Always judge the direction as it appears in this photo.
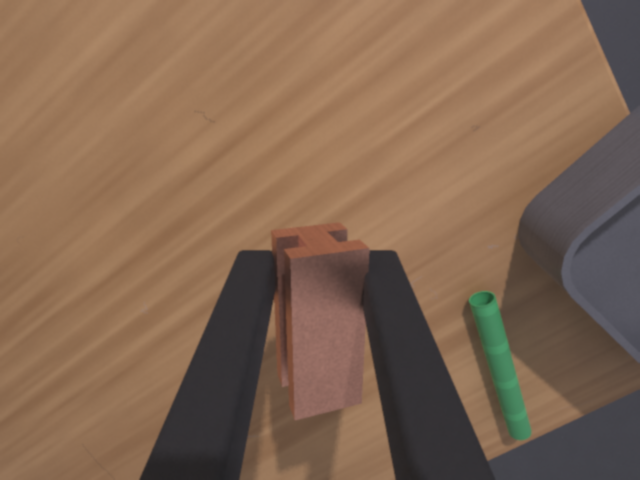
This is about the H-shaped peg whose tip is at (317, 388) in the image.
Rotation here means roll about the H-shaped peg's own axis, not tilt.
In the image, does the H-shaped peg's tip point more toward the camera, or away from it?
away
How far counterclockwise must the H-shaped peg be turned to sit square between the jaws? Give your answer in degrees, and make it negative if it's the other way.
-19
